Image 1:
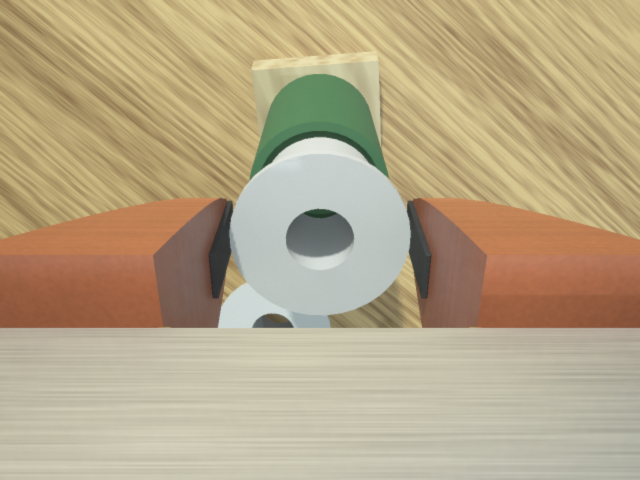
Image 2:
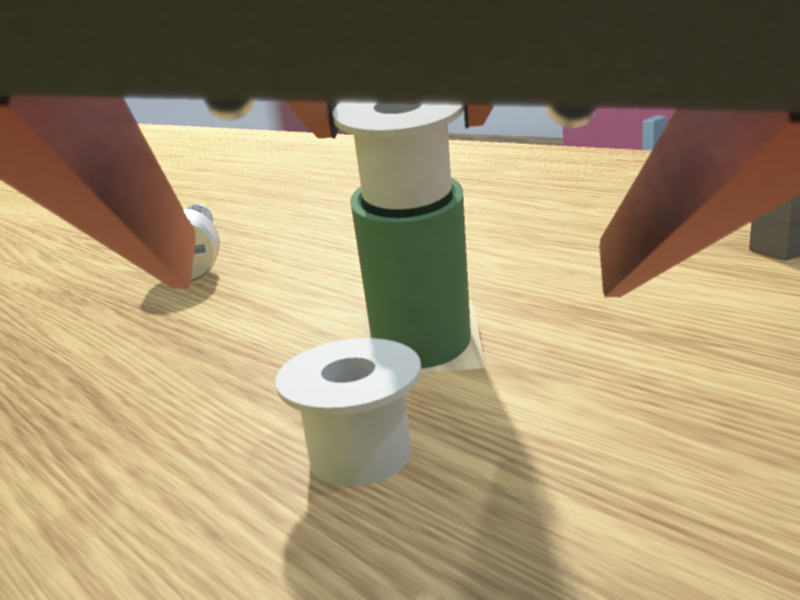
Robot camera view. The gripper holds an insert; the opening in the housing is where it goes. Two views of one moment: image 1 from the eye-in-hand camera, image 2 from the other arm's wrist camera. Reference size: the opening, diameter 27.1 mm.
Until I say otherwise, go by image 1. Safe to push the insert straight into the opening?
Yes. It's lined up and straight, so slide it straight in.
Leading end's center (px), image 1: (320, 192)
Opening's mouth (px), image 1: (319, 190)
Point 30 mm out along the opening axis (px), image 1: (319, 249)
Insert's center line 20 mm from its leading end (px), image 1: (320, 230)
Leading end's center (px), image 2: (406, 188)
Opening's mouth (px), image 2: (406, 194)
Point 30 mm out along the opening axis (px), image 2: (396, 92)
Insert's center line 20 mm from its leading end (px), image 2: (399, 121)
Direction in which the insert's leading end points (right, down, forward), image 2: [0.10, 0.82, 0.56]
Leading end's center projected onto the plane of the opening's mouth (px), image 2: (407, 194)
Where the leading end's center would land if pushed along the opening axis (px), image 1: (320, 188)
